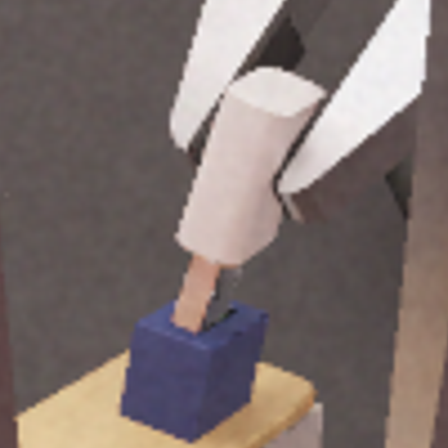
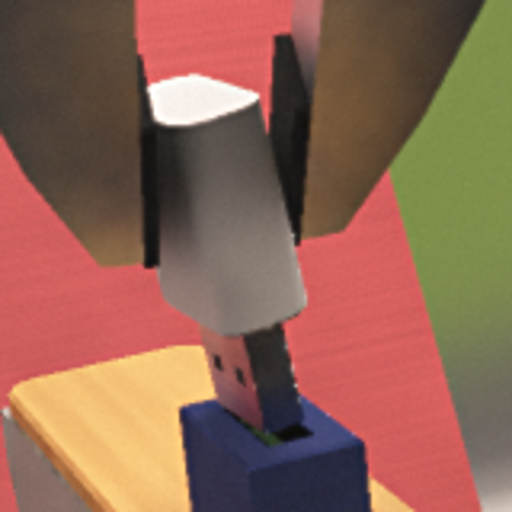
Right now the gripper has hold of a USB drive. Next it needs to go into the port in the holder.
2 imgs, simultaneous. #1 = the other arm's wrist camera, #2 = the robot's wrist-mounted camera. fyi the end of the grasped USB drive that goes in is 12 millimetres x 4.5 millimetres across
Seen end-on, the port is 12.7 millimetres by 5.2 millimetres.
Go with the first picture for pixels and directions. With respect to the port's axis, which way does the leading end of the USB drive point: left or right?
left

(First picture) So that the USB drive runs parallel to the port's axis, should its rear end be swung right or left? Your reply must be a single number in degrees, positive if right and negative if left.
-7

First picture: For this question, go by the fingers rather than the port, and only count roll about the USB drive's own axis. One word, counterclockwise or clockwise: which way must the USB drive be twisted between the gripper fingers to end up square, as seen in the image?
clockwise

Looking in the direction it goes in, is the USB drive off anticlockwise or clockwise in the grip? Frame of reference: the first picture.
anticlockwise

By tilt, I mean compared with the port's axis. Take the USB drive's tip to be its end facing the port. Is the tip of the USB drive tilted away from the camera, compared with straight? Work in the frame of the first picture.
Yes

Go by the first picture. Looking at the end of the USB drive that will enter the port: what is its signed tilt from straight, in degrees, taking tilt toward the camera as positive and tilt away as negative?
-2°

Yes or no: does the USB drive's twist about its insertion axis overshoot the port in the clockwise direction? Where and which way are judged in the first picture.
No

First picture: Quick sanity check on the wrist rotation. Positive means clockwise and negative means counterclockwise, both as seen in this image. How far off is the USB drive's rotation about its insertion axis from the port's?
-4°

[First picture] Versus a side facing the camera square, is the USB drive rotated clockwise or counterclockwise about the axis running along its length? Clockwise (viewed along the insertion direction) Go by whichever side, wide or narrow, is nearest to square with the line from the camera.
clockwise

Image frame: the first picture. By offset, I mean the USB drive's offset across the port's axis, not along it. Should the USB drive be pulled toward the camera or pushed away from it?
pushed

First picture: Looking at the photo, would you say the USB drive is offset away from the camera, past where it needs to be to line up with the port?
No
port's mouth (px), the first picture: x=204, y=316
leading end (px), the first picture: x=199, y=317
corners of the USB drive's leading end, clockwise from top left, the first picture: x=169, y=322, x=200, y=298, x=228, y=311, x=197, y=336
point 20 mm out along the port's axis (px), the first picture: x=232, y=182
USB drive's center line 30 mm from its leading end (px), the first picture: x=266, y=119
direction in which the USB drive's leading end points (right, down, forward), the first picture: [-0.28, 0.76, 0.58]
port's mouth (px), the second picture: x=267, y=421
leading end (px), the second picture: x=260, y=412
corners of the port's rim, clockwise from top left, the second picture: x=221, y=408, x=267, y=396, x=316, y=435, x=267, y=447
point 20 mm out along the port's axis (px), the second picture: x=246, y=232
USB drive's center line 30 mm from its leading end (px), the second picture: x=194, y=138
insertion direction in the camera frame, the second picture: [0.12, 0.97, 0.20]
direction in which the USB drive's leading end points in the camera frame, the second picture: [0.23, 0.94, 0.24]
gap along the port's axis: 0.04 cm
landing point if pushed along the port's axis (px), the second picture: x=260, y=415
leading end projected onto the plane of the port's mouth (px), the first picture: x=198, y=319

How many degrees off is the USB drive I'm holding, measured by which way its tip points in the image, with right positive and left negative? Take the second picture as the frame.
6°

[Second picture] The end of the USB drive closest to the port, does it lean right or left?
It leans right.
